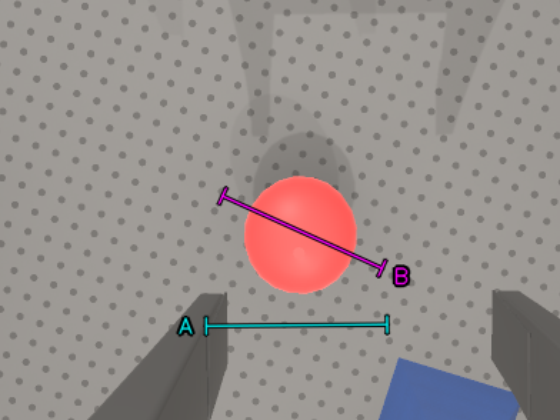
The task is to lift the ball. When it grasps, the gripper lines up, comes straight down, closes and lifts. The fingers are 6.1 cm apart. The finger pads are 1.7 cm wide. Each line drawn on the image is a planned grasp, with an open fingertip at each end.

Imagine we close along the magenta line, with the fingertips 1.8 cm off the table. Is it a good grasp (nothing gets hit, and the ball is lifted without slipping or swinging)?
Yes
